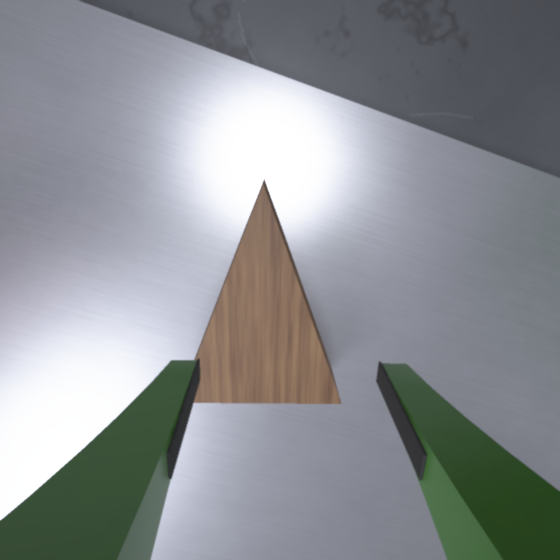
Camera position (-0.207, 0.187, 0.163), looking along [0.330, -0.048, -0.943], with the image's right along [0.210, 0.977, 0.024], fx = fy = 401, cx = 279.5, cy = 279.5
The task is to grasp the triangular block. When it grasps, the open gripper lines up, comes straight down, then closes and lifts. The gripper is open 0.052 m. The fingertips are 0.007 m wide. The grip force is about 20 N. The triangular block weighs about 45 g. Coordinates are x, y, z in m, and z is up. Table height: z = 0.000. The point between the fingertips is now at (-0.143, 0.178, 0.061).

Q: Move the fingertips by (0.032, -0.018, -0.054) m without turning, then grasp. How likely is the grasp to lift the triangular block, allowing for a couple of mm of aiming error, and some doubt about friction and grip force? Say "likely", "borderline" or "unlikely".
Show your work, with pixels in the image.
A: Open fingertips: (201, 372) and (316, 373)
Their height above the table: 0.006 m
Way in: a finger hits the triangular block at (324, 394).
Answer: unlikely

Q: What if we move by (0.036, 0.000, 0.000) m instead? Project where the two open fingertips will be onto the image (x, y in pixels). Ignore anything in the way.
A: (231, 462) and (391, 463)

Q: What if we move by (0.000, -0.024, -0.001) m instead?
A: (122, 382) and (296, 384)

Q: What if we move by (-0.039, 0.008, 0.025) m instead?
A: (164, 262) and (420, 268)

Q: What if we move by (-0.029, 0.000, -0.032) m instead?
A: (192, 247) and (343, 251)

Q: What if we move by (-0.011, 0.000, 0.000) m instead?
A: (189, 336) and (372, 339)

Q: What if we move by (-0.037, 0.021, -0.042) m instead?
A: (248, 205) and (393, 209)

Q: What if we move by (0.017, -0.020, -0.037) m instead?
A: (178, 364) and (309, 366)

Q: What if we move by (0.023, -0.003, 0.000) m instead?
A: (210, 432) and (376, 433)
